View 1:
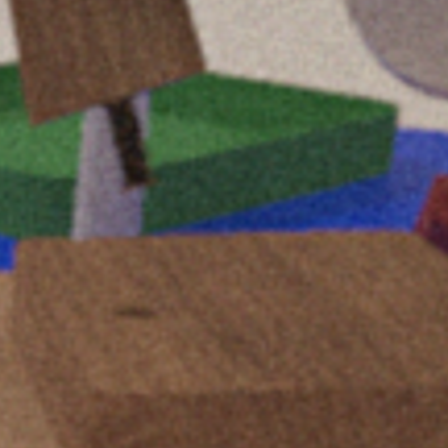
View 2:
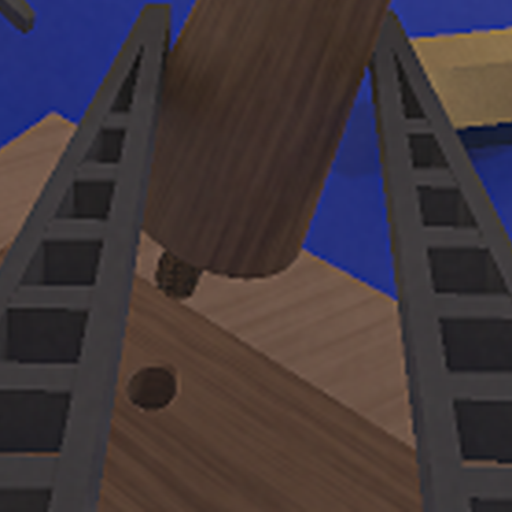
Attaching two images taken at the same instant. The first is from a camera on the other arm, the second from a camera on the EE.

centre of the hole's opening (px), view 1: (136, 310)
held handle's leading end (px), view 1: (139, 187)
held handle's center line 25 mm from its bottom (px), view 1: (99, 18)
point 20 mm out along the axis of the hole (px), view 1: (148, 179)
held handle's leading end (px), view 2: (173, 283)
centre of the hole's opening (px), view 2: (152, 384)
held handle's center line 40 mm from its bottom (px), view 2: (286, 21)
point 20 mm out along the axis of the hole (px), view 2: (151, 260)
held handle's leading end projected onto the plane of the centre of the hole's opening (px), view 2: (173, 395)
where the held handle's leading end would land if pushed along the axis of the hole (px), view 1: (128, 303)
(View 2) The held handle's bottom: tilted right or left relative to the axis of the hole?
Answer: left
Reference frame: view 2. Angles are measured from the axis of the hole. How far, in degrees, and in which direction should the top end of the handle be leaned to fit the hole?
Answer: 22° to the left
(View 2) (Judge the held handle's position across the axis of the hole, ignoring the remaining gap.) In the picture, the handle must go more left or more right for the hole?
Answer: More left
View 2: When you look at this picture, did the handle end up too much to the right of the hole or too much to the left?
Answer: right
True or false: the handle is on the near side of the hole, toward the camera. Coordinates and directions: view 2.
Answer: True
